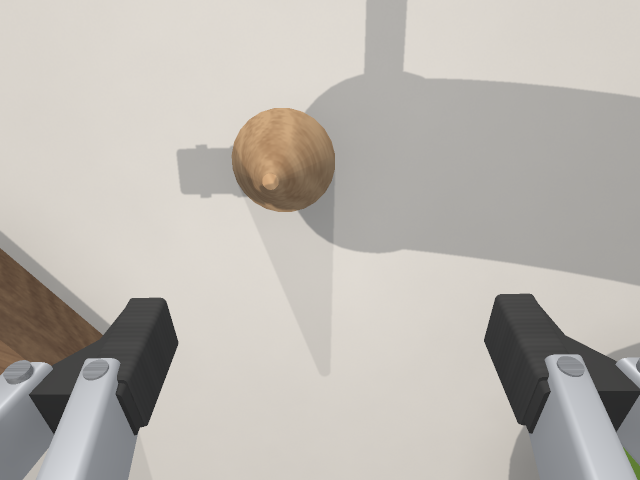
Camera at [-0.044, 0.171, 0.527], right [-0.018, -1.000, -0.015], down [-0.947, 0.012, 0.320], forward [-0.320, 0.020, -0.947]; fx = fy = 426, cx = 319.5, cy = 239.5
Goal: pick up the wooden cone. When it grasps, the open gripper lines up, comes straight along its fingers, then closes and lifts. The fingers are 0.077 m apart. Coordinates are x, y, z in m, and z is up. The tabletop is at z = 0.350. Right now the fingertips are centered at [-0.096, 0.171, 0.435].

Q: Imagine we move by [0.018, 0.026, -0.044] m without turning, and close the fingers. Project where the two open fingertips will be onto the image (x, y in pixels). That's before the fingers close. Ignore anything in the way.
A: [134, 208] and [367, 205]

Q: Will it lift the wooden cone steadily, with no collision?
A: No
